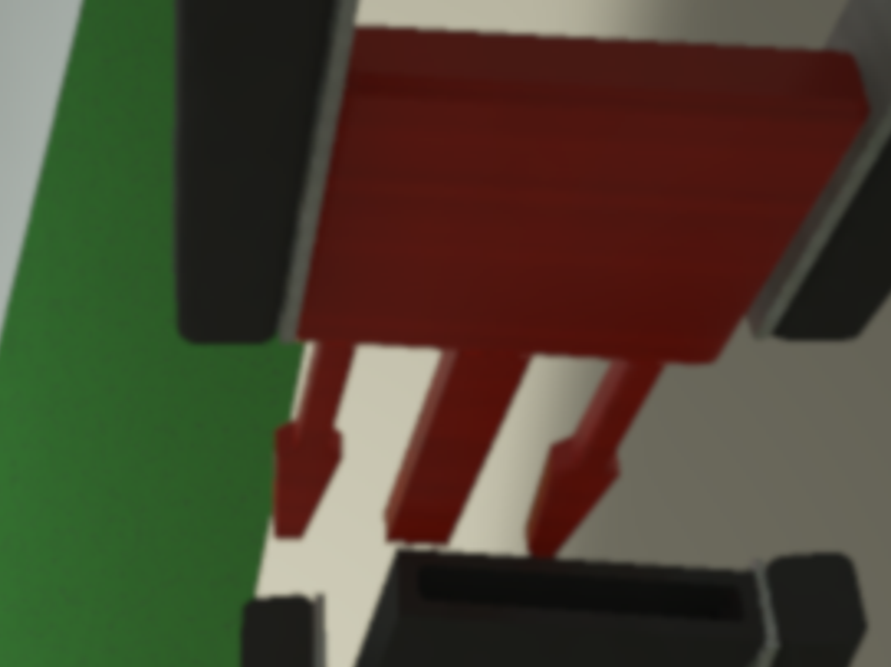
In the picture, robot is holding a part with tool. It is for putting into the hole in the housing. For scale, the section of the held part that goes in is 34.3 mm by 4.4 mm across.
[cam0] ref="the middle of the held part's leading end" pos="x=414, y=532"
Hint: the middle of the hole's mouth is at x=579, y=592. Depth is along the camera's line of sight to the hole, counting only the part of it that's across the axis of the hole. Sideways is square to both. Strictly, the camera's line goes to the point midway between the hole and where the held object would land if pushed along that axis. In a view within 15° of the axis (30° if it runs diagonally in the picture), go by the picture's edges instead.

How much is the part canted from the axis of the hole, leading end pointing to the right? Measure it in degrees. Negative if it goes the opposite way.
-1

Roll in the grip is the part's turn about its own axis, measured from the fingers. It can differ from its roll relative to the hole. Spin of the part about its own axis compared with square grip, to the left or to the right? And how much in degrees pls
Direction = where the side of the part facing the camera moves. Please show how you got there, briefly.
Across its leading end, its midline runs from x=272, y=523 to x=556, y=541
Square in the fingers, that would run from x=272, y=531 to x=555, y=533
So it's rolled about 4° to the left
Final answer: left, 4 degrees

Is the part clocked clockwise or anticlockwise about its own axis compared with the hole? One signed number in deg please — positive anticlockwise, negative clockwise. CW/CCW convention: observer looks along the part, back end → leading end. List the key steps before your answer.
Across its leading end, its midline runs from x=272, y=523 to x=556, y=541
Matched to the hole, that would run from x=272, y=521 to x=556, y=542
So it's rolled about 1° anticlockwise
Final answer: 1

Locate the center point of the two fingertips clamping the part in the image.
x=511, y=294

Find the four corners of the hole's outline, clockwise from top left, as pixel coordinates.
x=417, y=564, x=739, y=585, x=746, y=622, x=418, y=600

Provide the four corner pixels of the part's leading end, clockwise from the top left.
x=272, y=507, x=555, y=525, x=558, y=557, x=272, y=539

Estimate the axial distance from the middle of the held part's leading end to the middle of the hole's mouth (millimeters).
2.2 mm

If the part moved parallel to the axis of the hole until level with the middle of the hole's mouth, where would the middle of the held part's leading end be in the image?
x=409, y=546

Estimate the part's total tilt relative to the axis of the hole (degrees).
1 degree
